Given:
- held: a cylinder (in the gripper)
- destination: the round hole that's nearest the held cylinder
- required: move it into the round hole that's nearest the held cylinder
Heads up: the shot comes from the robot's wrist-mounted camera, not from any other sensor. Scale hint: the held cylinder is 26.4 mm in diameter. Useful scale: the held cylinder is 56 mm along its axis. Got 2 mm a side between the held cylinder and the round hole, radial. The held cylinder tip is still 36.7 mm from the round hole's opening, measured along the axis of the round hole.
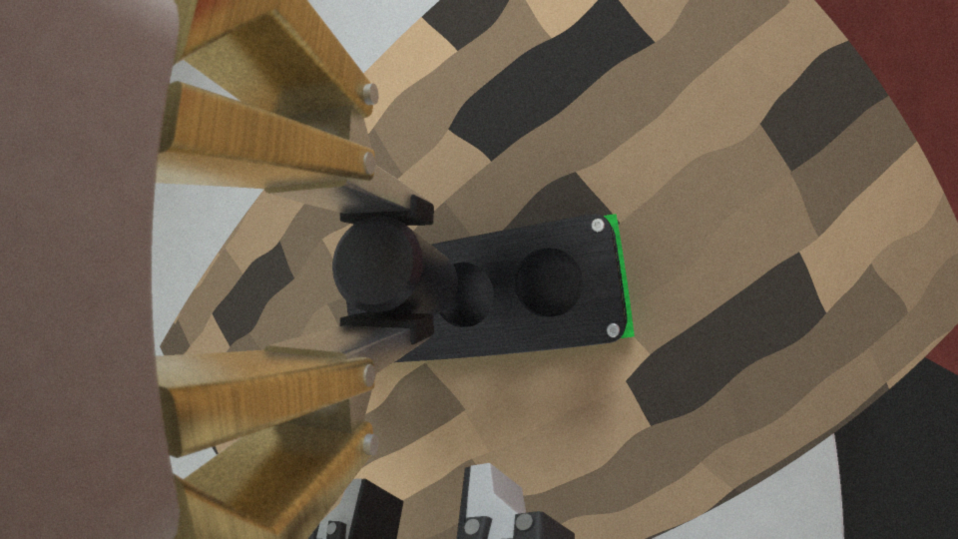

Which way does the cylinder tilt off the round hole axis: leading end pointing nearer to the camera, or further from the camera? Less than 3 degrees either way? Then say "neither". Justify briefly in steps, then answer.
Leading end at [425, 283]
50 mm back along its center line: [381, 265]
If it were straight, that would be at [345, 285]
The difference has a component of 33.9 px nearer to the camera
At about 2.81 px/mm, that's 33.9 / 2.81 = 12.1 mm
Its back end leans asin(12.1 / 50) = 14° that way, so its leading end points further from the camera
Answer: further
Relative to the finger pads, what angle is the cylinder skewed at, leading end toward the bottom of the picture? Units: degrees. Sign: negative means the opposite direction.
7
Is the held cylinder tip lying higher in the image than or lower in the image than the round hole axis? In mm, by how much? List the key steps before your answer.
Leading end at [425, 283], round hole at [462, 294]
Gap along the axis ≈ 36.7 mm
Pushed straight in, it lands at [462, 282]
Its miss has a component of 12.8 px toward the top of the picture
Scale that way ≈ 2.15 px/mm
Offset = 12.8 / 2.15 = 6.0 mm
Answer: higher, 6.0 mm
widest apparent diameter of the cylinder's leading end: 57 px
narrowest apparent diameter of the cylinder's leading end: 55 px
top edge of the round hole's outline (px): [460, 262]
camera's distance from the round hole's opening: 20.4 cm
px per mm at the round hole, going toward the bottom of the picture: 2.2
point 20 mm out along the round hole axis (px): [444, 296]
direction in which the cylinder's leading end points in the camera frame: [0.13, 0.13, 0.98]
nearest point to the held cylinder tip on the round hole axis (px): [425, 298]
